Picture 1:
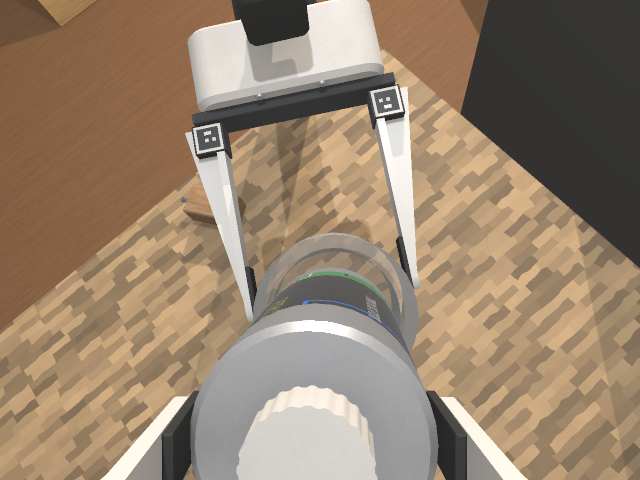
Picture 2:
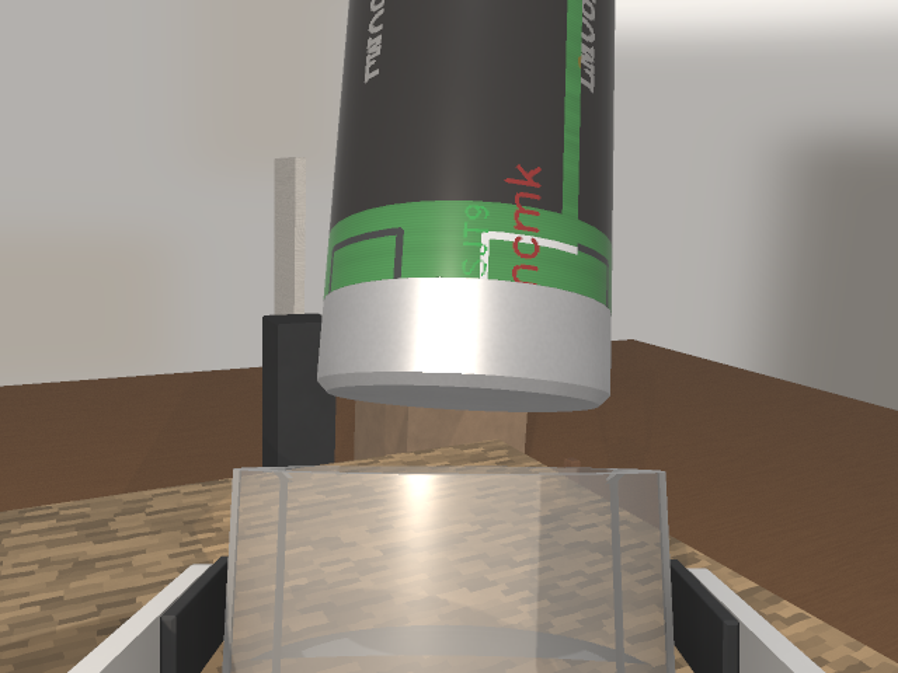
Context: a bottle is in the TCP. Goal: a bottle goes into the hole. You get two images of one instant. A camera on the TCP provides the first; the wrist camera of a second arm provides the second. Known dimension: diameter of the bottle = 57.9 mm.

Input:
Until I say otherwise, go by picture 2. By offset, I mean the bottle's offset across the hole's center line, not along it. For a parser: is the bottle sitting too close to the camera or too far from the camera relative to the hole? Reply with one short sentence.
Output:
It is too far from the camera.

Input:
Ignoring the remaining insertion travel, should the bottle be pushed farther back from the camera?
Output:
No.

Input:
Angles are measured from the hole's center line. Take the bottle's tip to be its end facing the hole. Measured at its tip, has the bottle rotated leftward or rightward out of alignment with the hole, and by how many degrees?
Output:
Leftward, 2.8°

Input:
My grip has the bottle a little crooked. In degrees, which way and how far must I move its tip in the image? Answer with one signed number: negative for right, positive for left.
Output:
-2.8°
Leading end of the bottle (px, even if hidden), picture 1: [331, 329]
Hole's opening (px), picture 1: [335, 317]
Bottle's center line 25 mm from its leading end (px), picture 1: [328, 343]
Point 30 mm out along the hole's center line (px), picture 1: [336, 330]
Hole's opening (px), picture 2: [448, 469]
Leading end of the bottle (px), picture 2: [461, 400]
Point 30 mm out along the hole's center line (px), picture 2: [448, 316]
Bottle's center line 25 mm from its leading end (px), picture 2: [467, 279]
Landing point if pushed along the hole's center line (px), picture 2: [461, 468]
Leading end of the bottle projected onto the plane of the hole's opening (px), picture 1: [331, 323]

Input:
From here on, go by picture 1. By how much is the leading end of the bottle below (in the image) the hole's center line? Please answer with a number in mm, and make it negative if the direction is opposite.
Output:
3

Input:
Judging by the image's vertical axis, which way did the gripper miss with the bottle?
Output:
Down

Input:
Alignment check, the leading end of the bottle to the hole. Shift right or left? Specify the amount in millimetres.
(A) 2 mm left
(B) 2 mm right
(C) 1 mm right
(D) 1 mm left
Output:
B
